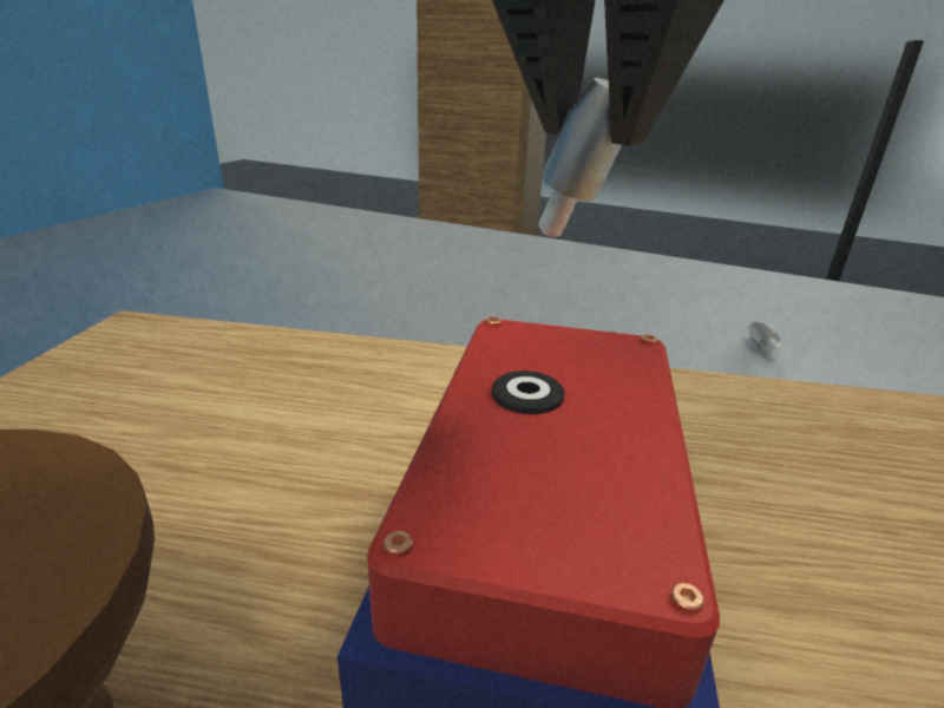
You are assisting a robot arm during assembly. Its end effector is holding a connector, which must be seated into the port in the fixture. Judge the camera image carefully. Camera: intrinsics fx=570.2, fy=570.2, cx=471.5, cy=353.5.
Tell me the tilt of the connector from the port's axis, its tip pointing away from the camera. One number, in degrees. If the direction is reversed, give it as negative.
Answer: 9
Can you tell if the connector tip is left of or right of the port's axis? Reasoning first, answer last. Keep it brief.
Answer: Tip at (548, 232), port at (528, 387)
Gap along the axis ≈ 41.6 mm
Pushed straight in, it lands at (532, 394)
Its miss has a component of 5.2 px right
Scale that way ≈ 3.94 px/mm
Offset = 5.2 / 3.94 = 1.3 mm
=> right
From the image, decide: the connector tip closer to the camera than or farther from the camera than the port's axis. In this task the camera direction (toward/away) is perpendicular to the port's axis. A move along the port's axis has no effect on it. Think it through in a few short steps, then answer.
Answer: Tip at (548, 232), port at (528, 387)
Gap along the axis ≈ 41.6 mm
Pushed straight in, it lands at (532, 394)
Its miss has a component of 5.8 px closer to the camera
Scale that way ≈ 2.03 px/mm
Offset = 5.8 / 2.03 = 2.9 mm
=> closer
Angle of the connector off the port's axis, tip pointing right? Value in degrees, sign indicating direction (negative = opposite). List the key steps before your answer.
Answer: Tip at (548, 232)
20 mm back along its center line: (587, 144)
If it were straight, that would be at (558, 135)
The difference has a component of 30.3 px right
At about 5.04 px/mm, that's 30.3 / 5.04 = 6.0 mm
Its upper end leans asin(6.0 / 20) = 17° that way, so its tip points left
=> -17
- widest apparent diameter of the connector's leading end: 17 px
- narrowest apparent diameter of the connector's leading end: 7 px
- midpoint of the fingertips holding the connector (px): (591, 137)
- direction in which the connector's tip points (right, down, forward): [-0.31, 0.74, 0.60]
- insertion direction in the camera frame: [-0.03, 0.88, 0.47]
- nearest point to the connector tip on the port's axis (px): (543, 228)
